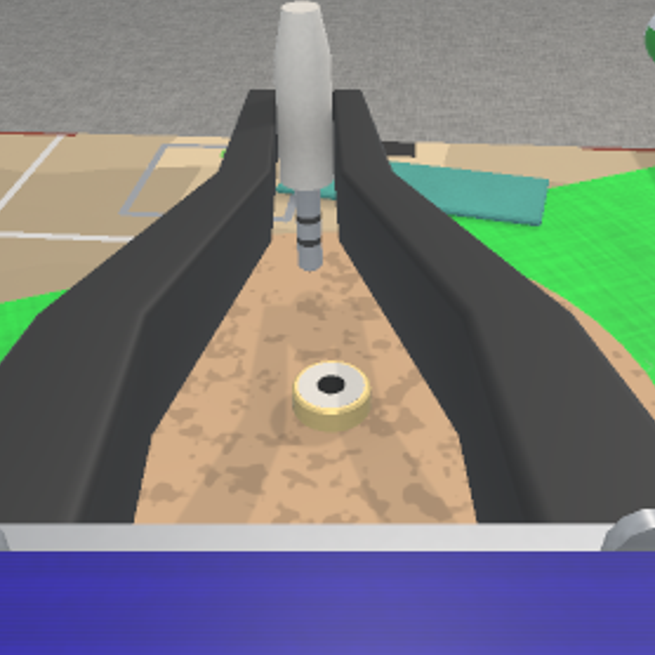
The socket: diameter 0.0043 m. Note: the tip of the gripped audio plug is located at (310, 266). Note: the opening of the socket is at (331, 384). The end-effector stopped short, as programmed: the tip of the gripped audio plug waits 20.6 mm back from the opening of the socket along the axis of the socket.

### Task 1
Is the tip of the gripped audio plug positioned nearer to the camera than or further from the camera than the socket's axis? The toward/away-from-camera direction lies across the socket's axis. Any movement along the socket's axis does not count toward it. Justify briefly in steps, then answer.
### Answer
Tip at (310, 266), socket at (331, 384)
Gap along the axis ≈ 20.6 mm
Pushed straight in, it lands at (315, 389)
Its miss has a component of 3.8 px nearer to the camera
Scale that way ≈ 4.56 px/mm
Offset = 3.8 / 4.56 = 0.8 mm
Answer: nearer
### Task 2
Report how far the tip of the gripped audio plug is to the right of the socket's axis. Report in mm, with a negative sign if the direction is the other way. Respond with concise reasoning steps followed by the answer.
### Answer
Tip at (310, 266), socket at (331, 384)
Gap along the axis ≈ 20.6 mm
Pushed straight in, it lands at (315, 389)
Its miss has a component of 16.1 px to the left
Scale that way ≈ 6.75 px/mm
Offset = 16.1 / 6.75 = 2.4 mm
Answer: -2.4
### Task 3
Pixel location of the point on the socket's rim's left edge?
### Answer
(316, 385)
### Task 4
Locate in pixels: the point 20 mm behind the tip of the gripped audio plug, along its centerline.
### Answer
(305, 137)
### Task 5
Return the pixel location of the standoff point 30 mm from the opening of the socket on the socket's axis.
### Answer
(325, 204)
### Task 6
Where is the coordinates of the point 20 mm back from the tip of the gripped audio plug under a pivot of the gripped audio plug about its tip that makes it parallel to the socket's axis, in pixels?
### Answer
(305, 137)
